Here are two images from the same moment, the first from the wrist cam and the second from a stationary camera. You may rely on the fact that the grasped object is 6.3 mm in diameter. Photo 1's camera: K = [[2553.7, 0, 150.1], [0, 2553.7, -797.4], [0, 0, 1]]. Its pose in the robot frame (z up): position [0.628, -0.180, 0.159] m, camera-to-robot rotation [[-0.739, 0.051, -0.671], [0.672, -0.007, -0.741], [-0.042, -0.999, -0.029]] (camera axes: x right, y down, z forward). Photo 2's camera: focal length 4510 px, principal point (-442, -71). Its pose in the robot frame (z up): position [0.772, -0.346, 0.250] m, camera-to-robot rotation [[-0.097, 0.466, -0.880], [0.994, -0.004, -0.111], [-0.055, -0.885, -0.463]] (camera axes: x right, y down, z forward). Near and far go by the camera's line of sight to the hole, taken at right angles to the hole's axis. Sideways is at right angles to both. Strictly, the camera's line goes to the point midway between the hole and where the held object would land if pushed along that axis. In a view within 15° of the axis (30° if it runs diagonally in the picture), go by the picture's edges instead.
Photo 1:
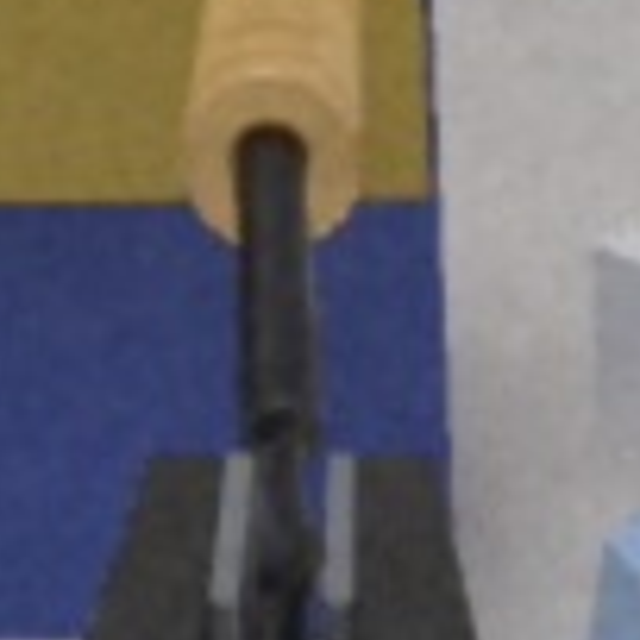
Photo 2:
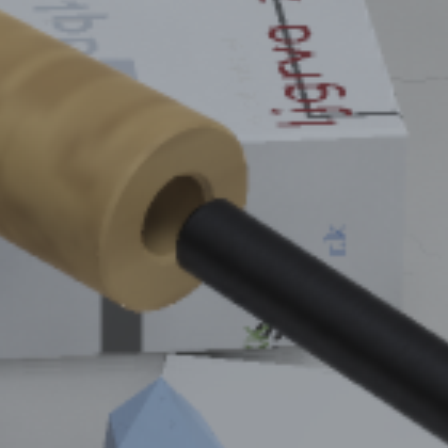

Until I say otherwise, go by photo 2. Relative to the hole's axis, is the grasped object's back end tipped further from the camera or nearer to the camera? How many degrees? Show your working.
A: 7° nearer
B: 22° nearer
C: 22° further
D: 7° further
Leading end at (198, 230)
20 mm back along its center line: (401, 362)
If it were straight, that would be at (394, 336)
The difference has a component of 20.4 px further from the camera
At about 7.89 px/mm, that's 20.4 / 7.89 = 2.6 mm
Its back end leans asin(2.6 / 20) = 7° that way, so its leading end points nearer to the camera
So: D
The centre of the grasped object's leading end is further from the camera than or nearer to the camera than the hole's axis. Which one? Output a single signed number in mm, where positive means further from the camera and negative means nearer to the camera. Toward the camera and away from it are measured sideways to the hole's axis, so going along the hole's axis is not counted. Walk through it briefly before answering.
Photo 2: leading end at (198, 230), hole at (177, 218)
Photo 1: leading end at (269, 173), hole at (270, 161)
Let g be the gap along the axis, d the offset away from photo 2's camera, and s the offset downward in photo 2
s ≈ 0.0 mm
In photo 2 it looks 1.8 mm out along the axis: 0.8 g + 0.61 d = 1.8
In photo 1 it looks 0.0 mm across the axis (right is positive): 0.83 d - 0.56 s = 0.0
Solving: g = 2.2 mm, d = 0.0 mm
So: 0.0
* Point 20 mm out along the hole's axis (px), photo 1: (261, 265)
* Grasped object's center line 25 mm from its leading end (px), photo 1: (277, 352)
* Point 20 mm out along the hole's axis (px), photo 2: (372, 323)
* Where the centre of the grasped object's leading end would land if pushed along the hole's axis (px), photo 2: (178, 219)
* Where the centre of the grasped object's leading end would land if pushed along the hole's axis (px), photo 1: (270, 162)
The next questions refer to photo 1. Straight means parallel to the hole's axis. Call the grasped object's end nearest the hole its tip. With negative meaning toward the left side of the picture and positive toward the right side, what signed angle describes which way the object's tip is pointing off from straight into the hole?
-4°
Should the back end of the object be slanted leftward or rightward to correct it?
It should be slanted leftward.
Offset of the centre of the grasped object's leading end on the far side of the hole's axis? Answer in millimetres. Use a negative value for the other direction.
0.1
